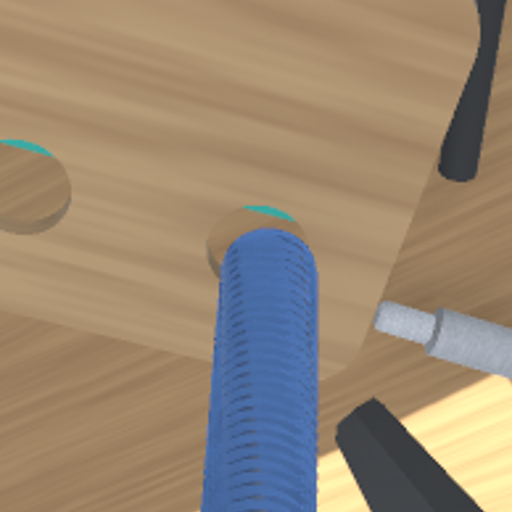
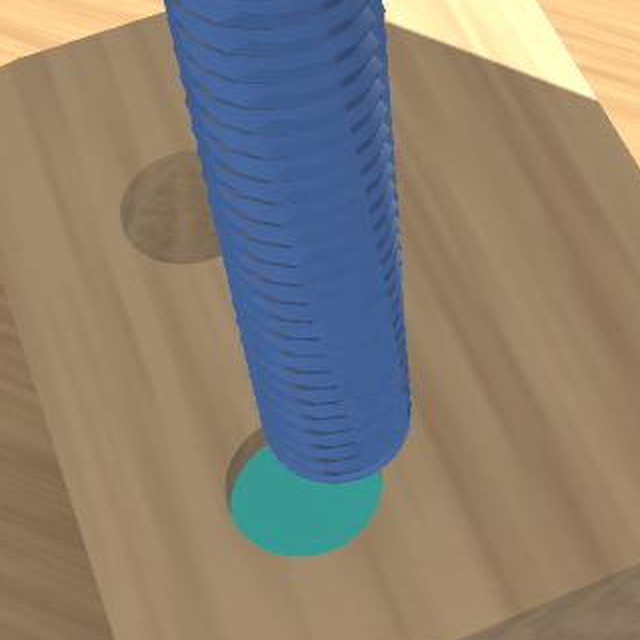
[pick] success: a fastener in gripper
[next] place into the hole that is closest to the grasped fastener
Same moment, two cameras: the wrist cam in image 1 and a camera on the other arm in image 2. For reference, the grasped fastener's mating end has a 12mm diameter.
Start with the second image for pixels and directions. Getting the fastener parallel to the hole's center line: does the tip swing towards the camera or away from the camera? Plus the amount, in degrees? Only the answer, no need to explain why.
Away, 1 deg

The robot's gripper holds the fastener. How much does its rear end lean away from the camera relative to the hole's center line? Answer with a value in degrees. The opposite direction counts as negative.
1

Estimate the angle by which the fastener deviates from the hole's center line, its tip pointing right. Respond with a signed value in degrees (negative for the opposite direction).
-1

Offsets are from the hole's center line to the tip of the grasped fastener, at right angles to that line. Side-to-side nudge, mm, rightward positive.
-4 mm

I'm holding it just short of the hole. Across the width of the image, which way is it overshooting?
To the right.
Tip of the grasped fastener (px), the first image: (269, 269)
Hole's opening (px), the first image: (257, 251)
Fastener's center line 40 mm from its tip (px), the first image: (261, 470)
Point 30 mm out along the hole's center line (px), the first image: (254, 390)
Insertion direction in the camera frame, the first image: [-0.01, -0.70, 0.71]
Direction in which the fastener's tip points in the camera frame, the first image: [0.01, -0.69, 0.72]
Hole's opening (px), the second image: (303, 482)
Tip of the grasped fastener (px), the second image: (337, 419)
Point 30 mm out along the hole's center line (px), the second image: (260, 288)
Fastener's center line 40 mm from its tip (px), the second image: (287, 81)
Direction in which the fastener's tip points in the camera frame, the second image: [0.02, 0.59, 0.81]
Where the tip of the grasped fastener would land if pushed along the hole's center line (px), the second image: (346, 473)
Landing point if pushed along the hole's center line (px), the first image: (269, 228)

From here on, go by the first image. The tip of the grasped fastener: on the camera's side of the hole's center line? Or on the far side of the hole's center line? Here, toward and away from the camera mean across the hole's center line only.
Camera's side

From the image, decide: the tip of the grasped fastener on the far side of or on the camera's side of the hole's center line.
Camera's side
